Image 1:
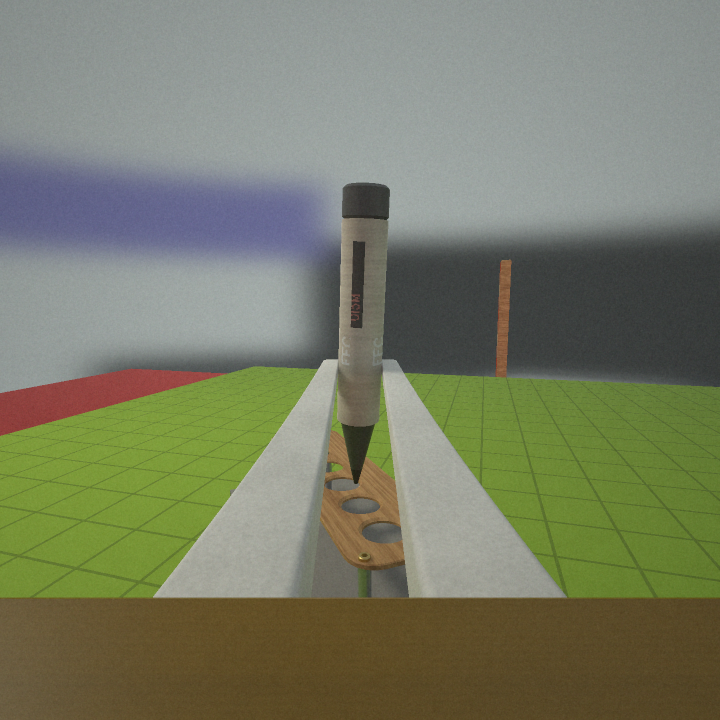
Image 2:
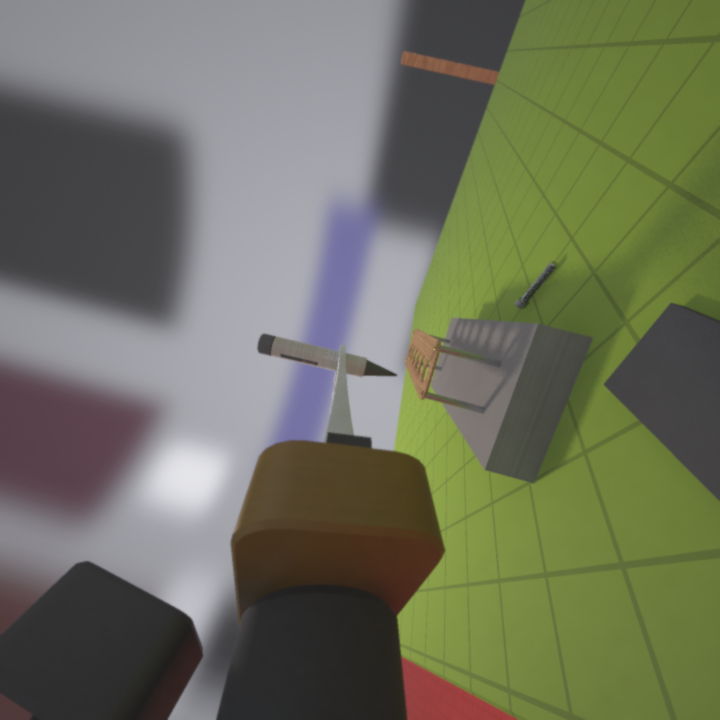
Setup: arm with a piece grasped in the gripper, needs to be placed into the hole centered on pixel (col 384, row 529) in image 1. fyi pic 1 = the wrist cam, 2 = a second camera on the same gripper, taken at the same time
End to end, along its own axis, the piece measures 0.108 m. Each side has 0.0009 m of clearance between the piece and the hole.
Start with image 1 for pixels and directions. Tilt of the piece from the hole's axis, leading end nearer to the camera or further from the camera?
Further
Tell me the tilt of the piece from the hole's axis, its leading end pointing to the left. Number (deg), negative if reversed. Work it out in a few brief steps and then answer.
Leading end at [355, 482]
50 mm back along its center line: [360, 357]
If it were straight, that would be at [355, 354]
The difference has a component of 5.1 px to the right
At about 2.73 px/mm, that's 5.1 / 2.73 = 1.9 mm
Its tail end leans asin(1.9 / 50) = 2° that way, so its leading end points to the left
Answer: 2
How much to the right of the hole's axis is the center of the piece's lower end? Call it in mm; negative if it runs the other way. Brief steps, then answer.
Leading end at [355, 482], hole at [384, 529]
Gap along the axis ≈ 19.1 mm
Pushed straight in, it lands at [356, 529]
Its miss has a component of 28.0 px to the left
Scale that way ≈ 2.55 px/mm
Offset = 28.0 / 2.55 = 11.0 mm
Answer: -11.0
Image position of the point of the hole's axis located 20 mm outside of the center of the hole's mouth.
[384, 480]
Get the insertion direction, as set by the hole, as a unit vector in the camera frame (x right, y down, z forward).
[0.00, 0.99, 0.13]
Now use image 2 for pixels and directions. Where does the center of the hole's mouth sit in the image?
[425, 370]
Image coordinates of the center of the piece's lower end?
[397, 375]
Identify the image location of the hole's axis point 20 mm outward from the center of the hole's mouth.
[399, 363]
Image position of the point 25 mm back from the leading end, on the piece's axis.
[366, 368]
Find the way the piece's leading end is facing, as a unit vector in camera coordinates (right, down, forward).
[0.97, 0.23, 0.06]
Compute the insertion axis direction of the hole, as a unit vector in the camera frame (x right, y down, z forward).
[0.97, 0.26, -0.04]
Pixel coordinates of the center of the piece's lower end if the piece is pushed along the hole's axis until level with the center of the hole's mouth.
[420, 381]
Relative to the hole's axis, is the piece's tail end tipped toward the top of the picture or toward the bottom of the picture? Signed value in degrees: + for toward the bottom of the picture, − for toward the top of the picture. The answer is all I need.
1
